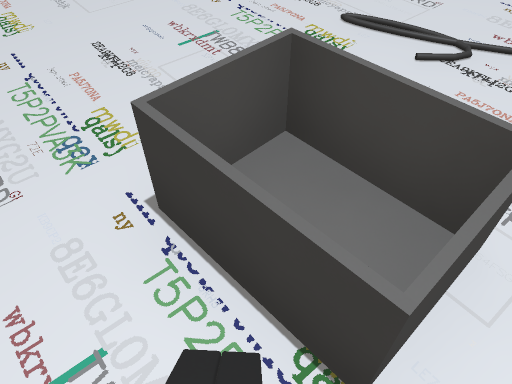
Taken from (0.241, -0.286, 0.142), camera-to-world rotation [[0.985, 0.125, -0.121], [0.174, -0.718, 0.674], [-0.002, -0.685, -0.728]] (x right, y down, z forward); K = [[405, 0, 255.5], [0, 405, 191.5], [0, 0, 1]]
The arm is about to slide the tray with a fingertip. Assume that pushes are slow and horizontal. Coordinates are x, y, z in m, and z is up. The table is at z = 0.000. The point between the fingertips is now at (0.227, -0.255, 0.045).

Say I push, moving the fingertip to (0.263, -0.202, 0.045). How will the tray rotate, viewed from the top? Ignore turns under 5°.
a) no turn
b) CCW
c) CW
b

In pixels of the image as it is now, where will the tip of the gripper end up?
(377, 220)

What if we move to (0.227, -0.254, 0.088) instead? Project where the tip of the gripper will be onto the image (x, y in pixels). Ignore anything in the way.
(204, 273)

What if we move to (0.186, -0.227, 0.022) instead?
(125, 293)

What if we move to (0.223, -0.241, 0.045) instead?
(221, 317)
